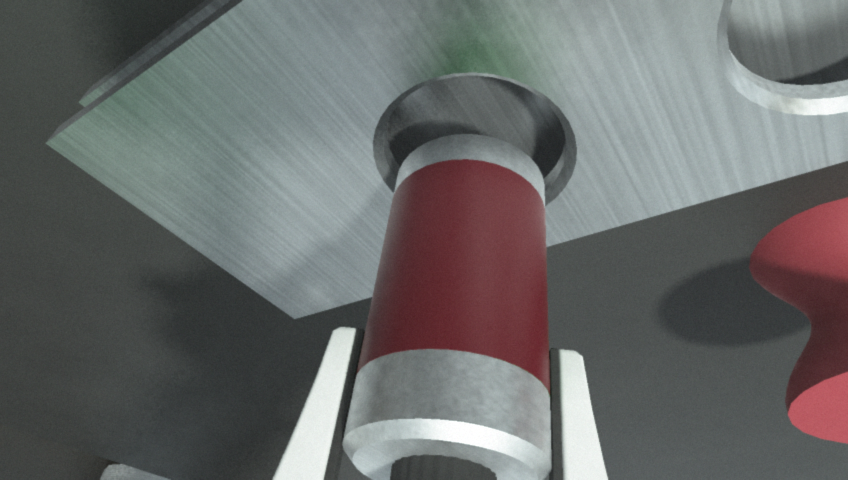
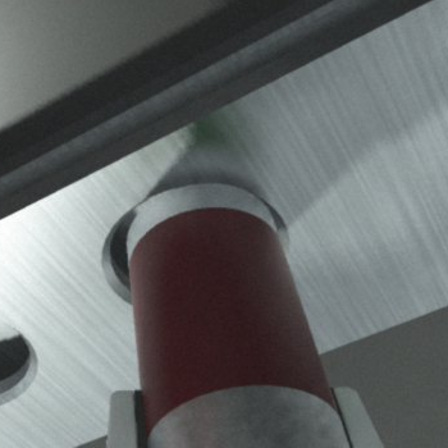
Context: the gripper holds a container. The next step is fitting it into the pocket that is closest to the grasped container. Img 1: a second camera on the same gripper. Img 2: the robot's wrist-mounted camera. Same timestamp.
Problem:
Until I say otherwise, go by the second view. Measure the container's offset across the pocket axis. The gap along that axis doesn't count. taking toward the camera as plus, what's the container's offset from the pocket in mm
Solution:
+7 mm
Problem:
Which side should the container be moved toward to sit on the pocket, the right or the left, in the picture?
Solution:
left
